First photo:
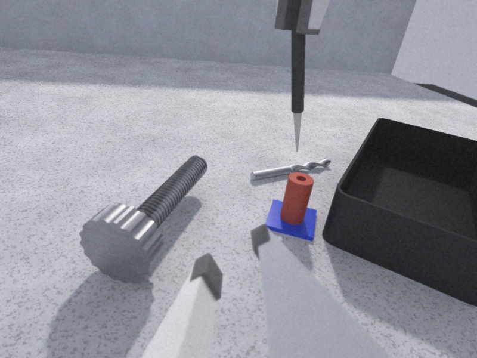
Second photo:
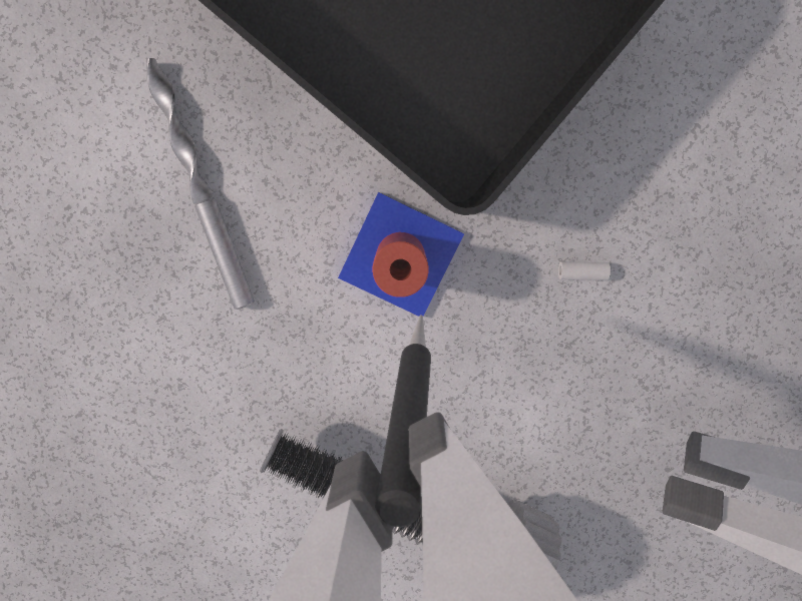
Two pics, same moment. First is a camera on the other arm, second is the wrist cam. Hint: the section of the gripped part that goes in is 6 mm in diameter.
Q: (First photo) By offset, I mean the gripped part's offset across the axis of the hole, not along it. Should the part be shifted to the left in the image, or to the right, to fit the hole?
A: It should be shifted to the right.
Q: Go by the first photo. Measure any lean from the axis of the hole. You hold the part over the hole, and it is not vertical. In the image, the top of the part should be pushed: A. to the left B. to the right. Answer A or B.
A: B
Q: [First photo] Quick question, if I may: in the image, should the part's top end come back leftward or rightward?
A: It should come back 10.7° rightward.
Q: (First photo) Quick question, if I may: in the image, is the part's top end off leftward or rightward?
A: It is off 10.7° leftward.
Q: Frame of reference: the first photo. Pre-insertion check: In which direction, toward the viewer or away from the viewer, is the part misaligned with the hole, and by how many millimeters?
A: Toward the viewer, 10.9 mm
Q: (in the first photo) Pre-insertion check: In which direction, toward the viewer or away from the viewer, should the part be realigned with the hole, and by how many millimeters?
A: Away from the viewer, 10.9 mm
